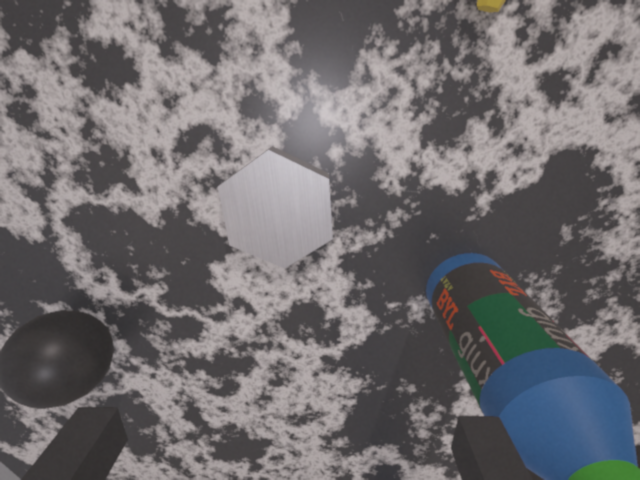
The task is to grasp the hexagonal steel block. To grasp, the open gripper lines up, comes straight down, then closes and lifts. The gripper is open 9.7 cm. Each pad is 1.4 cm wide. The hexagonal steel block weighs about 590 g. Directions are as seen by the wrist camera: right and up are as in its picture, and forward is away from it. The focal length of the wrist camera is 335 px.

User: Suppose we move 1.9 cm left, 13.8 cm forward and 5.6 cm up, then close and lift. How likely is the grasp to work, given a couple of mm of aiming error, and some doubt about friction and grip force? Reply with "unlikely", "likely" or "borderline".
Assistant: borderline

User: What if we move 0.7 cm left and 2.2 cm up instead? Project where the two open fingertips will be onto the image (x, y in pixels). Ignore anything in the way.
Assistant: [103, 347] and [430, 354]

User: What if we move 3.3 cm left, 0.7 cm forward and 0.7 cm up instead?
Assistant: [35, 387] and [340, 394]

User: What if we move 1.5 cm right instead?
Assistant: [176, 420] and [504, 428]

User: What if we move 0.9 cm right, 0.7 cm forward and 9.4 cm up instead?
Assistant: [166, 114] and [473, 118]

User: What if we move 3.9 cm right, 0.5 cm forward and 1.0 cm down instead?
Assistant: [260, 445] and [573, 453]
